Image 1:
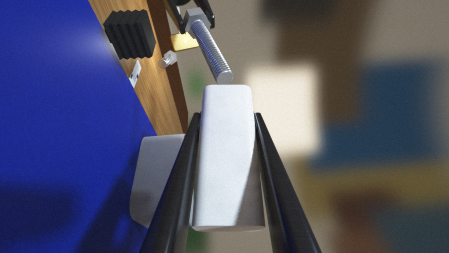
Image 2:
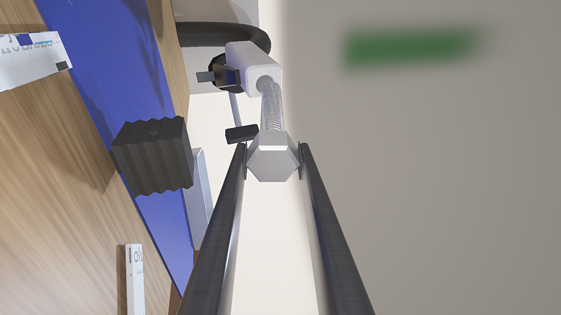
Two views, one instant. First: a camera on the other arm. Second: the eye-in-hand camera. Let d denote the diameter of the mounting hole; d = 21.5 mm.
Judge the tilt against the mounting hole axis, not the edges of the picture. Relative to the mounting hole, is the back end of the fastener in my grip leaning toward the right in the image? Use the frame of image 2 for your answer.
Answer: No

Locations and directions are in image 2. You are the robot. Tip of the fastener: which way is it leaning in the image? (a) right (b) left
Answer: a

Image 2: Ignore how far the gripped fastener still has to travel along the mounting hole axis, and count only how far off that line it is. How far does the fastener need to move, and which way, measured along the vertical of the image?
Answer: 5 mm toward the bottom

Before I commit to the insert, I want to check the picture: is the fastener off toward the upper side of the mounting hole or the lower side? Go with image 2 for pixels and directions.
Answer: It's off toward the upper side in the picture.

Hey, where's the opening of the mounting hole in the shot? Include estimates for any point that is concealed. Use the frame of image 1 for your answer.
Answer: (227,95)

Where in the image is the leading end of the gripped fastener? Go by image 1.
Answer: (224,78)

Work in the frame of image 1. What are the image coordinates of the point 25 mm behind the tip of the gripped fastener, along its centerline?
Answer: (217,64)

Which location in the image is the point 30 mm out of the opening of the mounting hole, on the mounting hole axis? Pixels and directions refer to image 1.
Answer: (226,73)

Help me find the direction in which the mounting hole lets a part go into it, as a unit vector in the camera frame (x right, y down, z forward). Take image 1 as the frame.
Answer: [0.00, 0.84, -0.55]

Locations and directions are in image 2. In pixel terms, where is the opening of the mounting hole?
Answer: (265,84)

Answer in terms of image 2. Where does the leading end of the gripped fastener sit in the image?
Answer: (271,89)

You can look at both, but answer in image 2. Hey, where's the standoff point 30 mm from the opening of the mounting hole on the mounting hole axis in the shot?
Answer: (274,95)

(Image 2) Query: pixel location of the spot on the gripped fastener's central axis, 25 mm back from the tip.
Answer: (271,100)

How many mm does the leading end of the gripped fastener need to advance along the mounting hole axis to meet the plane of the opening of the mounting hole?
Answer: 27 mm

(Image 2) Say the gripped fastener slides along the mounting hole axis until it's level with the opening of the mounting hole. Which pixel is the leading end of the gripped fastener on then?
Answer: (263,80)

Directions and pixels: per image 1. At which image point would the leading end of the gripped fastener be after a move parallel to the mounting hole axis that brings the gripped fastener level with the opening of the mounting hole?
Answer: (224,98)

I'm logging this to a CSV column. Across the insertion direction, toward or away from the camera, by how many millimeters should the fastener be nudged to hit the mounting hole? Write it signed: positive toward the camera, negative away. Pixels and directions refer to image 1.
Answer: 5

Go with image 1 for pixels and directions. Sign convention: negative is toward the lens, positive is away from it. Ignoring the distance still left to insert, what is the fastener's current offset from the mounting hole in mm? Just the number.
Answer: 5
